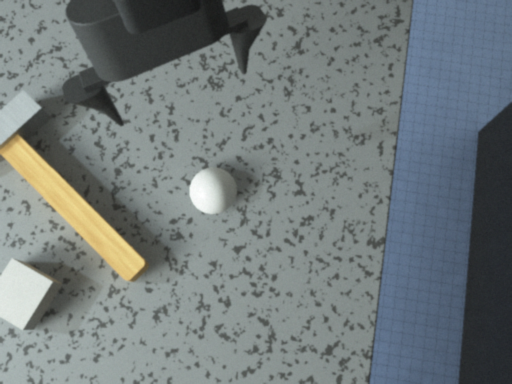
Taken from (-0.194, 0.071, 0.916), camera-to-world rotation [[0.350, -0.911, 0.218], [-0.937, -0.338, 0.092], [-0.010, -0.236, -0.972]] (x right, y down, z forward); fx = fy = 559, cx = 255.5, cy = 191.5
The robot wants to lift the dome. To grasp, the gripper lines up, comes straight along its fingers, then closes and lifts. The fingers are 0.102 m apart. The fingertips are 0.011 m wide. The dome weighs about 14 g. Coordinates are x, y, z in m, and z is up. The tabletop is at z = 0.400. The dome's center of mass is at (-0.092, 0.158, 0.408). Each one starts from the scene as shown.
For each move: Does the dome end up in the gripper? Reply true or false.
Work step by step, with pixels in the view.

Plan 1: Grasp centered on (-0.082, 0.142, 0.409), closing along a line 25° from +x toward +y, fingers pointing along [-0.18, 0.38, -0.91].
Open fingertips: (228, 133) and (235, 239)
Their height above the table: 0.009 m
Way in: clear.
The fingers overlap it by 0.005 m from their tips.
They meet a corner or a slope.
That's too steep for friction to hold.
Answer: false

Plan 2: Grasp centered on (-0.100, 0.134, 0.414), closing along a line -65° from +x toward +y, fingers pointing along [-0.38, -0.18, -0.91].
Open fingertips: (178, 208) and (288, 200)
Their height above the table: 0.014 m
Way in: clear.
The fingers overlap it by 0.010 m from their tips.
They only catch its edge, so the first finger pushes it aside.
Answer: false
